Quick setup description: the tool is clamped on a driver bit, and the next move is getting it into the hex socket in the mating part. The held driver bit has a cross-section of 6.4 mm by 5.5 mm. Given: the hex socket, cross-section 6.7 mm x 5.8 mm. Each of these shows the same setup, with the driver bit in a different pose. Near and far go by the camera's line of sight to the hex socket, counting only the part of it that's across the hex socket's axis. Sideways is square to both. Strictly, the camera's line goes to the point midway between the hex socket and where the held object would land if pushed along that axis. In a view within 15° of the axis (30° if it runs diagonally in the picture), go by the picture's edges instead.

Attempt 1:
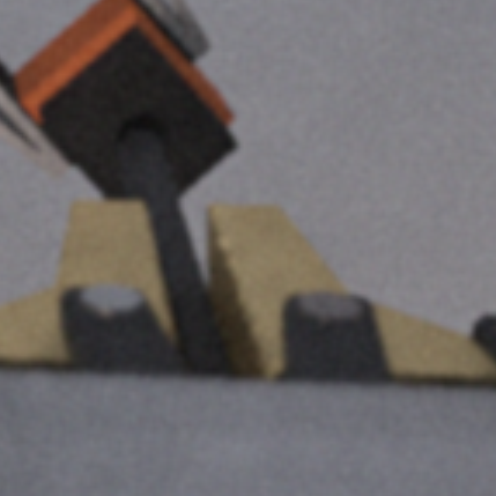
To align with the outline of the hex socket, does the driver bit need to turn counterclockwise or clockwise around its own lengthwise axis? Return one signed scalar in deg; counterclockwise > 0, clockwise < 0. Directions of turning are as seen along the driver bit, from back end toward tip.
19
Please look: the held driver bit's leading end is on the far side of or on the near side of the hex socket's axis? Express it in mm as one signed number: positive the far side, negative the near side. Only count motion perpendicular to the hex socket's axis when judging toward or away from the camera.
-2.3
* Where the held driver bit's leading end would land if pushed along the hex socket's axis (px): (130, 127)

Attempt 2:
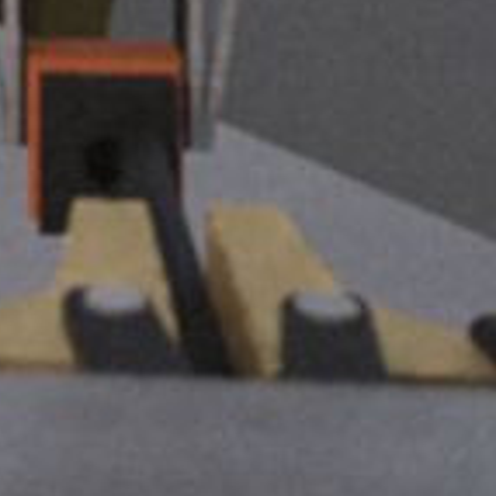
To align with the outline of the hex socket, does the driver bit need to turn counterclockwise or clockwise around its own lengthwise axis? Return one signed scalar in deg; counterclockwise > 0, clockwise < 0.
0
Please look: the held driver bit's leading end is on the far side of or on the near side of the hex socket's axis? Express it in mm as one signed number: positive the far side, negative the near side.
-1.7
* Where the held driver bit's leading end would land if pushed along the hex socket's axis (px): (138, 144)
